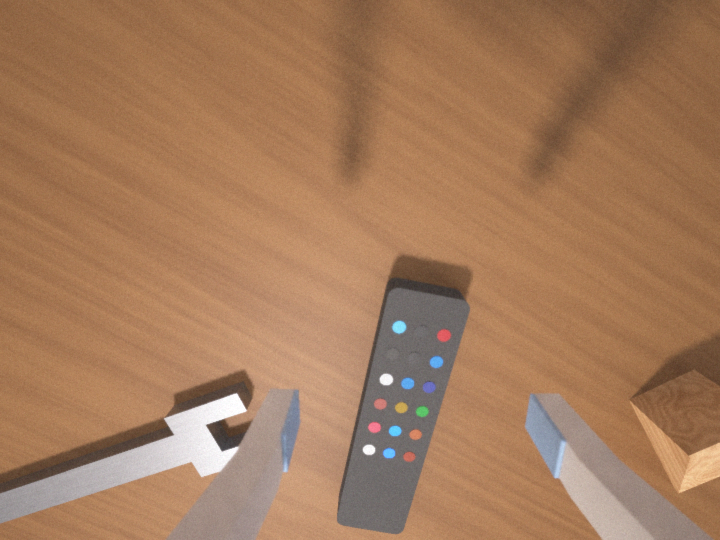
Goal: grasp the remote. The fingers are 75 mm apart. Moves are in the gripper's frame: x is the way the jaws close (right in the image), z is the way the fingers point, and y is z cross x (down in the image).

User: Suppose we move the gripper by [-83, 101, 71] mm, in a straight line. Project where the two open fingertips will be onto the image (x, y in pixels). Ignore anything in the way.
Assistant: [189, 471] and [314, 474]

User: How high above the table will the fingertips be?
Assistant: 19 mm

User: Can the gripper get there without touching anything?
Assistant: Yes

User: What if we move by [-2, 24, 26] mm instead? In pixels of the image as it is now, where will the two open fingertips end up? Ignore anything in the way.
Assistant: [308, 414] and [489, 418]

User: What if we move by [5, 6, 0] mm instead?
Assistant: [316, 422] and [540, 426]

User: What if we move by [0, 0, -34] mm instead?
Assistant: [275, 494] and [584, 502]

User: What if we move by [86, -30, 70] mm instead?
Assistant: [499, 263] and [657, 265]
